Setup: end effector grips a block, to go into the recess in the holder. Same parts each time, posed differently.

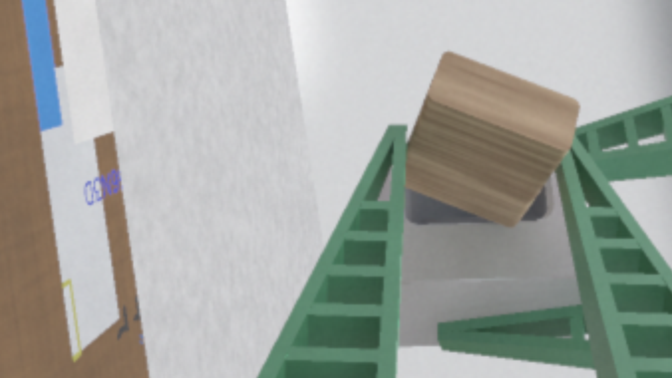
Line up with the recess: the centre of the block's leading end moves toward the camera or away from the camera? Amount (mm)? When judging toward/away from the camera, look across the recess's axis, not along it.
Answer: 1.7 mm away
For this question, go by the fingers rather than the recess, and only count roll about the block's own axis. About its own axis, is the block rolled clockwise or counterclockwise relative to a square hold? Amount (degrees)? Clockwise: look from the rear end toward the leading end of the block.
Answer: 16° clockwise
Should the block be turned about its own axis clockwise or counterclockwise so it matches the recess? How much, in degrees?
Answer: 16° counterclockwise
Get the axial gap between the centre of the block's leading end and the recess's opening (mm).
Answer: 5.1

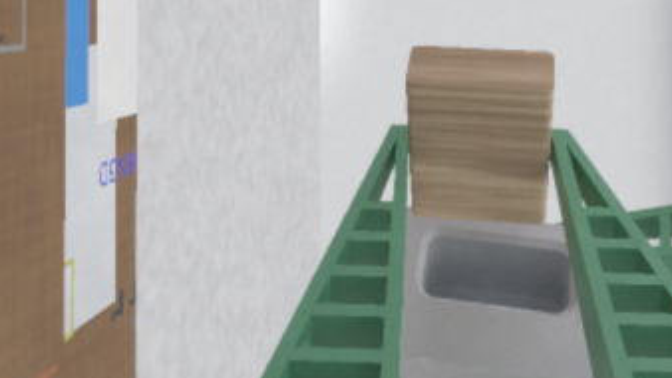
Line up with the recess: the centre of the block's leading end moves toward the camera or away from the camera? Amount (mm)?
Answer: 7.2 mm toward
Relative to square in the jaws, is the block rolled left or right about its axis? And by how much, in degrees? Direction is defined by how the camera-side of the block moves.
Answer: 6° left
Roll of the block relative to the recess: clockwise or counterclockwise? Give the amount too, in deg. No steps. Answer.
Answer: 2° counterclockwise
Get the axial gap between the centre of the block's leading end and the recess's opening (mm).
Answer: 12.0

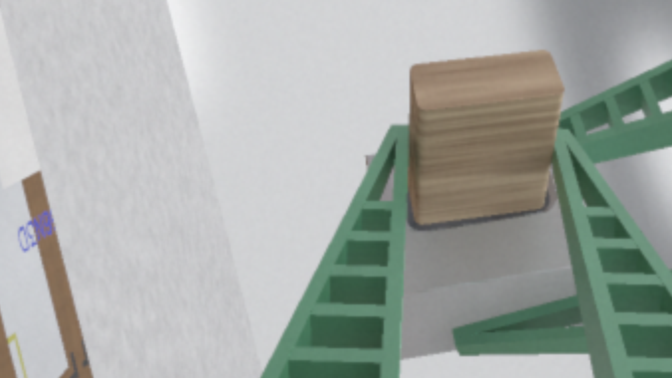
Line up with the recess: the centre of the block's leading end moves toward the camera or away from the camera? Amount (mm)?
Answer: 2.3 mm away
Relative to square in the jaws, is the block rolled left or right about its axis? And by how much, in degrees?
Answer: 11° right
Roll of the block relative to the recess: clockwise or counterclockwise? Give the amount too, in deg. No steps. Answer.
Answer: 2° counterclockwise
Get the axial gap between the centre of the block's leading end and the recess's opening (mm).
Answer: 1.4

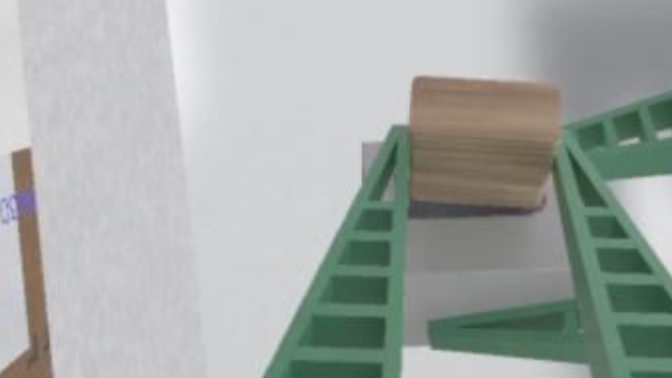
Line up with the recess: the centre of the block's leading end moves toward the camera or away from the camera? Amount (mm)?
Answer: 0.3 mm toward
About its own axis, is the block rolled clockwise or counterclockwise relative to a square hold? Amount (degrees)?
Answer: 3° clockwise
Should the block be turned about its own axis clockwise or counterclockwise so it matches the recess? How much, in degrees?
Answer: 7° counterclockwise
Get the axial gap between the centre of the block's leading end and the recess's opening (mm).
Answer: 1.9

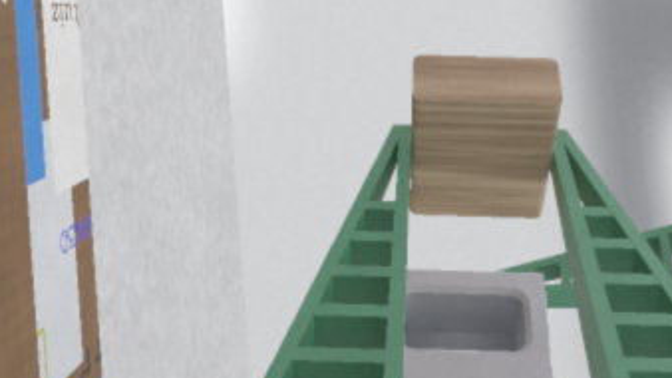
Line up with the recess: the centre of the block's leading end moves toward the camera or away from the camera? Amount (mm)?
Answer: 0.0 mm
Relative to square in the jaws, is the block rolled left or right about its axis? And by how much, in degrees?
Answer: 0°
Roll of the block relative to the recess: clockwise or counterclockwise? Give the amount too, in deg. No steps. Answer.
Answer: 0°
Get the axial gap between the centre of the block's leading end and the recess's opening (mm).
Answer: 47.6

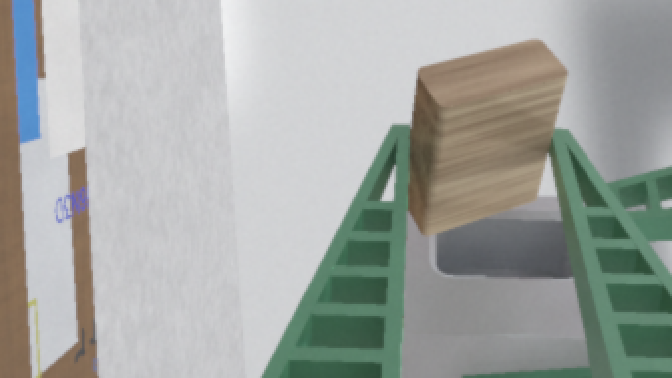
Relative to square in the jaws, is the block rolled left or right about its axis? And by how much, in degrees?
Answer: 26° right
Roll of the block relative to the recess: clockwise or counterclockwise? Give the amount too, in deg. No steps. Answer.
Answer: 26° counterclockwise
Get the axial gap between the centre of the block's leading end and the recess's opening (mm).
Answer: 14.1

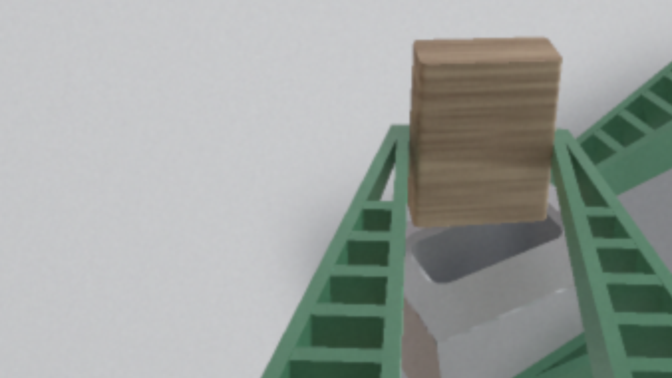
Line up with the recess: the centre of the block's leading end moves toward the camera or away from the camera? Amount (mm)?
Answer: 1.4 mm away
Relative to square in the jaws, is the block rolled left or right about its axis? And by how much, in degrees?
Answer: 10° right
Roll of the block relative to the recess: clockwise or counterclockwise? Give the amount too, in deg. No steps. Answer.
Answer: 16° clockwise
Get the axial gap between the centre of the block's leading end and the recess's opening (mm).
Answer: 7.6

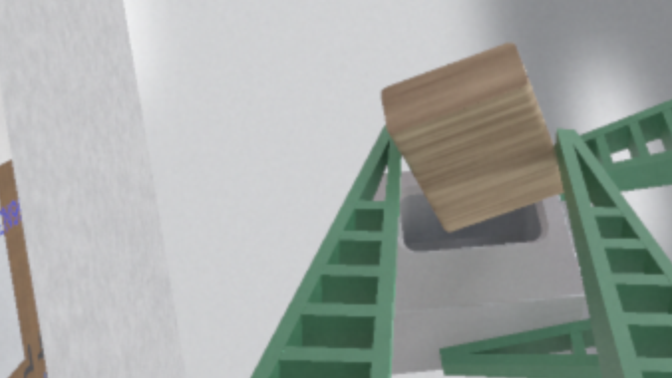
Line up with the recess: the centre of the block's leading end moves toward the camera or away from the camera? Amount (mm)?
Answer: 1.7 mm away
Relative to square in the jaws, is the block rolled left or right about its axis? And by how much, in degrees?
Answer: 12° right
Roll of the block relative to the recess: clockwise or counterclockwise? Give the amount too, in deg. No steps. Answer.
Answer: 3° counterclockwise
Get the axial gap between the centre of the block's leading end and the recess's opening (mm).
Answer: 11.9
